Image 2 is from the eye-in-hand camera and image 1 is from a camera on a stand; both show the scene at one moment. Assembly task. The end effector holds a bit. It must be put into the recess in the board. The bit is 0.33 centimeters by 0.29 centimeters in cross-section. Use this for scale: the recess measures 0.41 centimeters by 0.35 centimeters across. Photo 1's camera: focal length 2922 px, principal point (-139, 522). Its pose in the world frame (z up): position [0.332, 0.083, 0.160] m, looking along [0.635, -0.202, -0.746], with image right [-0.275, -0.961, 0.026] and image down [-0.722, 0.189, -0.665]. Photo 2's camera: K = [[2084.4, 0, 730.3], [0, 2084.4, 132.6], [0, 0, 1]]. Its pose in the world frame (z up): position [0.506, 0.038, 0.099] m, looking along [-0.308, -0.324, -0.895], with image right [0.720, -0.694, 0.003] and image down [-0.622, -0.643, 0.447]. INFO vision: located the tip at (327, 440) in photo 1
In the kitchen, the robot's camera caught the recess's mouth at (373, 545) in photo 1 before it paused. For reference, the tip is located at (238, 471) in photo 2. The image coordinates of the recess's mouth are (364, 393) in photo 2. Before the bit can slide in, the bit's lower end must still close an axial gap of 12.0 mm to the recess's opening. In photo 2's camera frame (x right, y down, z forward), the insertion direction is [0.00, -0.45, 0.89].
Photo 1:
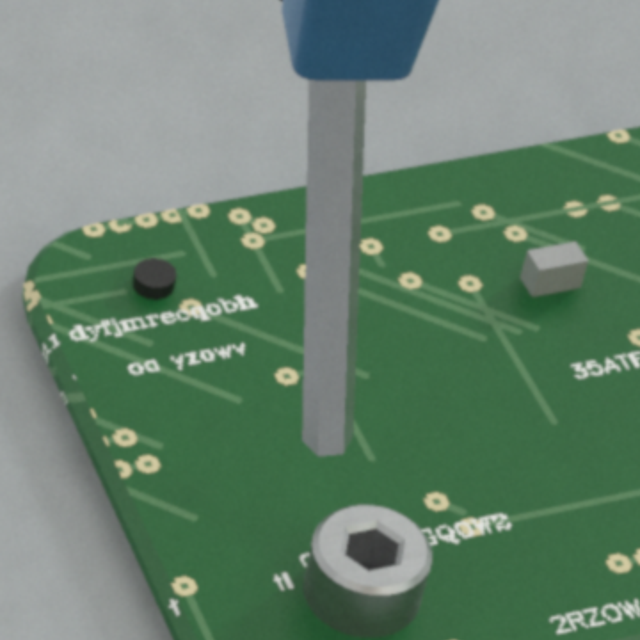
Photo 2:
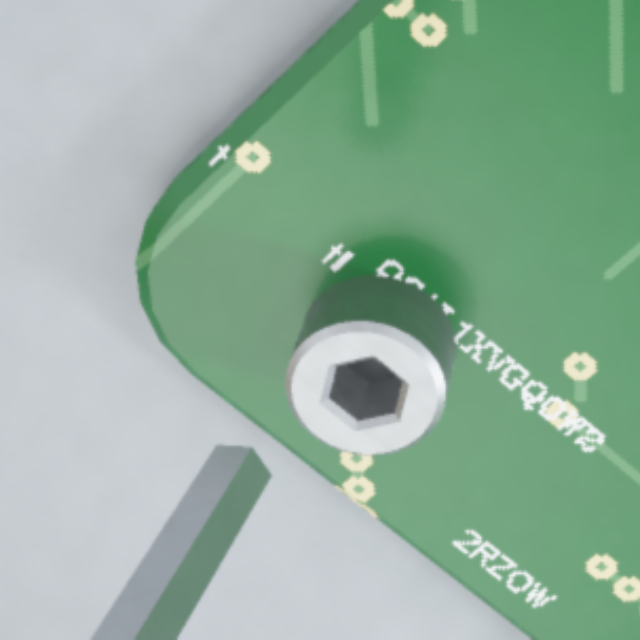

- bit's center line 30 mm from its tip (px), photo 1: (336, 102)
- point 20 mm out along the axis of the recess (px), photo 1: (421, 340)
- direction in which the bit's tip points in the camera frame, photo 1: [0.10, 0.63, 0.77]
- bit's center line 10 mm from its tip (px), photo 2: (162, 593)
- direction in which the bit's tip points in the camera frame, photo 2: [0.09, -0.36, 0.93]
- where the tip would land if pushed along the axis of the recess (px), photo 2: (287, 331)
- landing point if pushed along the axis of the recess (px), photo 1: (302, 560)

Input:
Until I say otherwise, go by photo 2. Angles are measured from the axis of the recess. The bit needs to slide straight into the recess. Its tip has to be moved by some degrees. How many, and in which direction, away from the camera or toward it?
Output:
3 degrees, toward the camera.

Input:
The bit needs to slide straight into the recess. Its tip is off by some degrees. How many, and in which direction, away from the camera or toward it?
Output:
3 degrees, away from the camera.

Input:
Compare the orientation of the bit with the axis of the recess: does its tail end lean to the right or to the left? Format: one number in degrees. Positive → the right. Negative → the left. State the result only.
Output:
-7

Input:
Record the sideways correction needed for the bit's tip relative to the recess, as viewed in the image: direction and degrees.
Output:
Left, 7°

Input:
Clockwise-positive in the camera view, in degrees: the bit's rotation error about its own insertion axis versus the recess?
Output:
14°

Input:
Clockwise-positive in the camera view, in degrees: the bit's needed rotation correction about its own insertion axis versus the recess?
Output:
-14°

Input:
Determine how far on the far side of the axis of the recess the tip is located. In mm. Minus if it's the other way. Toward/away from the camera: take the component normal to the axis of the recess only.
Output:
-2

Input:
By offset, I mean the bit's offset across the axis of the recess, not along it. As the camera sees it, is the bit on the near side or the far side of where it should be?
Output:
the near side

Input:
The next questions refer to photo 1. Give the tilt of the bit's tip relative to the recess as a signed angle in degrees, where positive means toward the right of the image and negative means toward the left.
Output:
+7°

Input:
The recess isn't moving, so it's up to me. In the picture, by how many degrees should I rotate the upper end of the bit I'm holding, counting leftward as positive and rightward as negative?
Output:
-7°
